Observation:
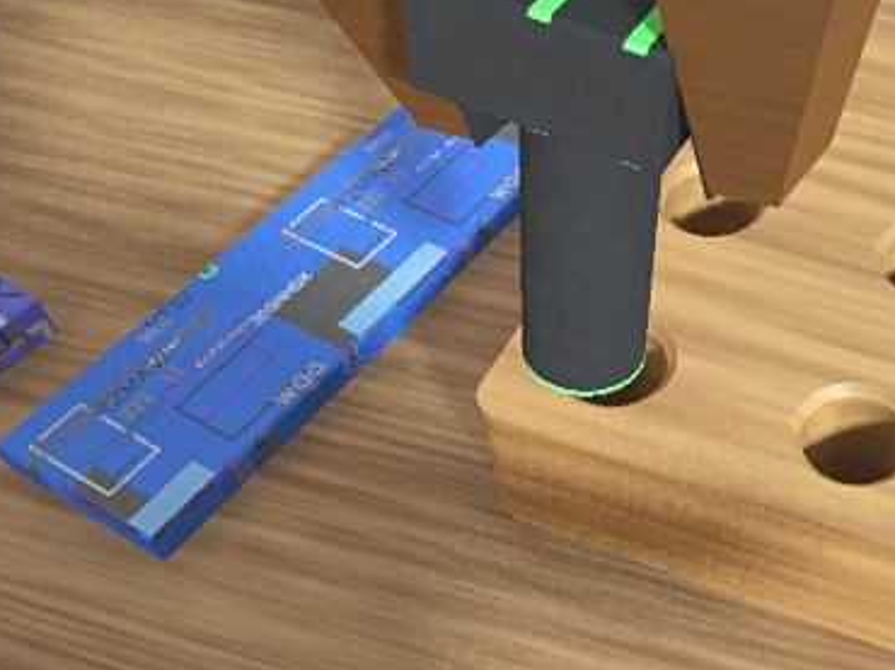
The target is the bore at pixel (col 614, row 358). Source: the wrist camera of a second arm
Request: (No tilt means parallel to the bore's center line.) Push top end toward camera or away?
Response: toward

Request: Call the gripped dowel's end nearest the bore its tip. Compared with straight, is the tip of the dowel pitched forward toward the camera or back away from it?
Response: The tip is pitched forward toward the camera.

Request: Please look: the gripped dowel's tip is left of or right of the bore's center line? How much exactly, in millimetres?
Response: 3.5 mm left

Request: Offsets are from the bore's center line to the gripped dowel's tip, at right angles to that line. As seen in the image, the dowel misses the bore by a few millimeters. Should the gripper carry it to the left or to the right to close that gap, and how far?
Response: To the right, 3.5 mm

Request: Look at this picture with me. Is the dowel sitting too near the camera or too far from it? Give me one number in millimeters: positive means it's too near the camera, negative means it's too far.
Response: +16.5 mm

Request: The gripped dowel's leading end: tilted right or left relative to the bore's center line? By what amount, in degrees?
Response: 7.8° left

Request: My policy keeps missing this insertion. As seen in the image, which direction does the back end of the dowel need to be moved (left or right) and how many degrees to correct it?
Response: Left, 7.8 degrees
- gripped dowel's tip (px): (583, 349)
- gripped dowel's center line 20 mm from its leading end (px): (589, 212)
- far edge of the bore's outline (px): (608, 320)
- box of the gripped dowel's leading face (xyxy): [521, 306, 645, 394]
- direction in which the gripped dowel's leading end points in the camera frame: [-0.13, 0.65, 0.75]
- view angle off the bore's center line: 41.1°
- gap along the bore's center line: 21.3 mm
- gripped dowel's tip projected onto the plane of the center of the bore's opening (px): (601, 460)
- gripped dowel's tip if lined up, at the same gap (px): (599, 244)
